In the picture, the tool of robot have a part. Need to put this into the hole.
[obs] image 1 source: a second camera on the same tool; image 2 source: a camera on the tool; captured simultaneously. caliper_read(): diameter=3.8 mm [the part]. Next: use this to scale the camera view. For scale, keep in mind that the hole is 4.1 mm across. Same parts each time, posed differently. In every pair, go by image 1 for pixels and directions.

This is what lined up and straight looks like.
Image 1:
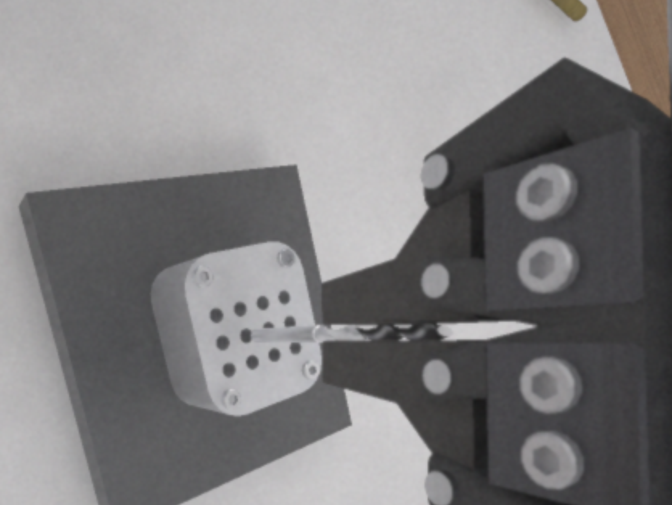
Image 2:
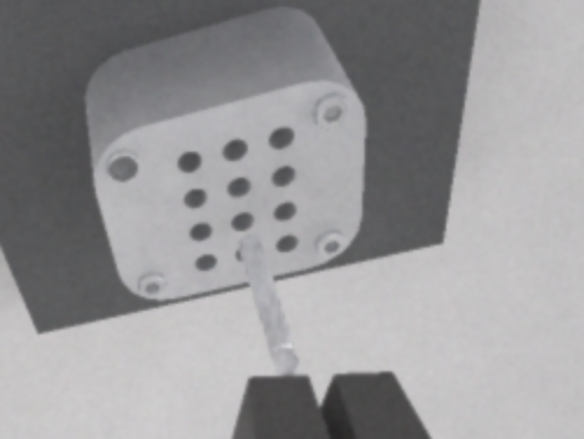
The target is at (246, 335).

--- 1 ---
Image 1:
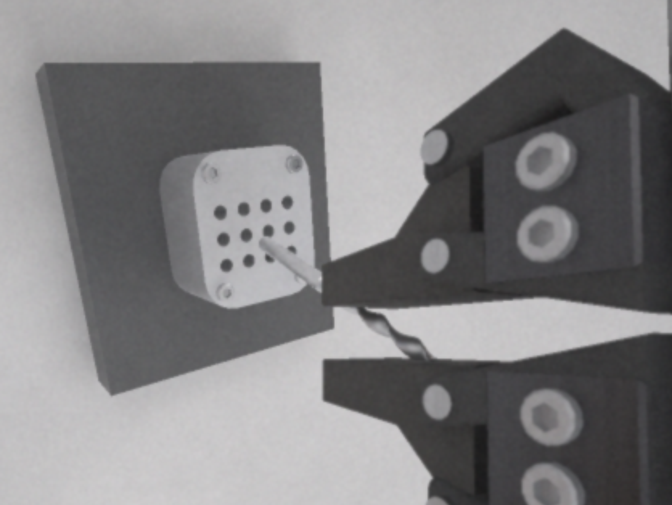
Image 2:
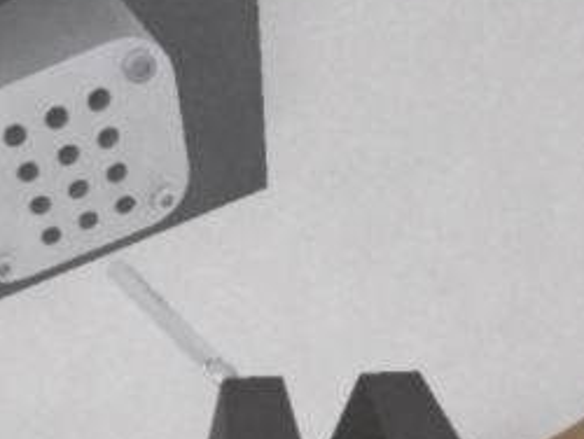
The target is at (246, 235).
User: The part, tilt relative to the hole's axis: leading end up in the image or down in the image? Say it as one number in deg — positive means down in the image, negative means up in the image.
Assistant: -15

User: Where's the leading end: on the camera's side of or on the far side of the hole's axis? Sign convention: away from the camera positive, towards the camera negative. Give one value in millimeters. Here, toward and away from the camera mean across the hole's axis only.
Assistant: -4

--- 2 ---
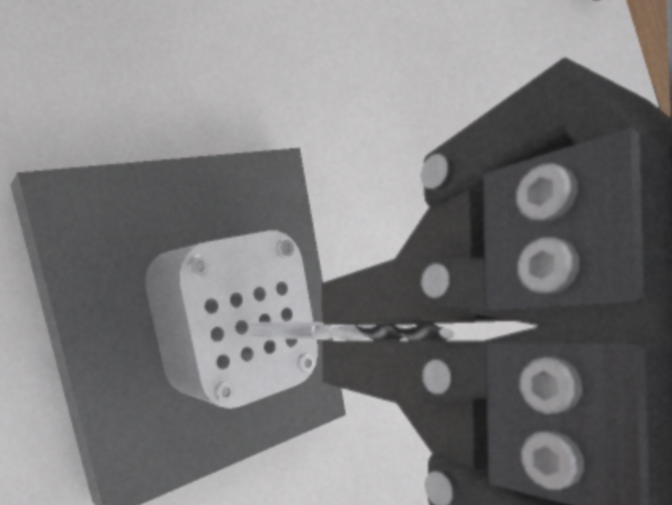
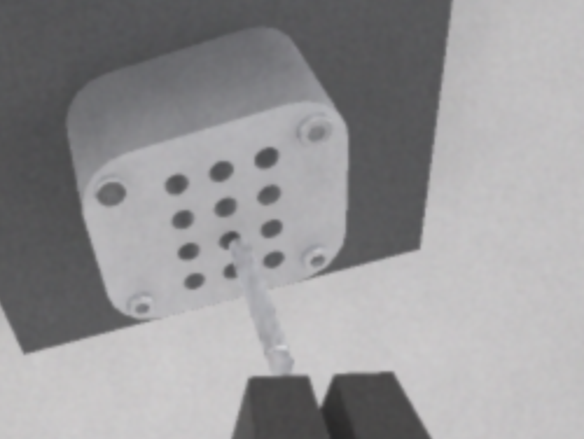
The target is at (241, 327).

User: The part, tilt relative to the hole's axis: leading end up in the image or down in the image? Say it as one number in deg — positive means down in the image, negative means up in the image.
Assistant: 2

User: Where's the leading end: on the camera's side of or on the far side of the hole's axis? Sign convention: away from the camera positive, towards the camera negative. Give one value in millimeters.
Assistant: 2
